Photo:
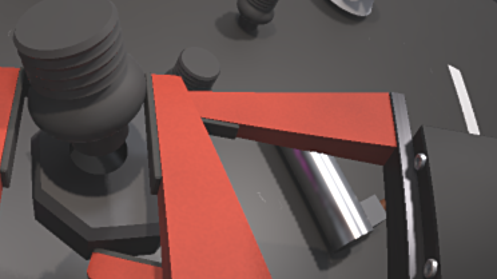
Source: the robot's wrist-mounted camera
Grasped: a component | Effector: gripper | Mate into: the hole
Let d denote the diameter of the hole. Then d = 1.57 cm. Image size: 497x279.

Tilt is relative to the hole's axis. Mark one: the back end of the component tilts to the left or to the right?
left

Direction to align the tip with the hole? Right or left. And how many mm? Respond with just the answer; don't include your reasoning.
0 mm

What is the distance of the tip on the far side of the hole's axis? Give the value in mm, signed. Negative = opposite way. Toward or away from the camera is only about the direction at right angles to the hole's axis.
0

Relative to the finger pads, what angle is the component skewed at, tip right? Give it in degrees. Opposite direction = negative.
15

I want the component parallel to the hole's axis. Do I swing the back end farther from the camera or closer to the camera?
Closer

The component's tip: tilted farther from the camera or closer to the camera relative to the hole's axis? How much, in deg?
Closer, 6°

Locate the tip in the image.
x=99, y=134

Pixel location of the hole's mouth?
x=98, y=149

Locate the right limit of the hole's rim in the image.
x=127, y=152

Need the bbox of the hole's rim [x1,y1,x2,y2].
[69, 125, 127, 174]

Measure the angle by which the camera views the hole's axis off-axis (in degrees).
34°

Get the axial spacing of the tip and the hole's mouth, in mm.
7 mm

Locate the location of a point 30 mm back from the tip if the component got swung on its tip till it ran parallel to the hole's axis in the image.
x=109, y=50

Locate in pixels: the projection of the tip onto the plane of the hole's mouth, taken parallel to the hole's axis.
x=98, y=148
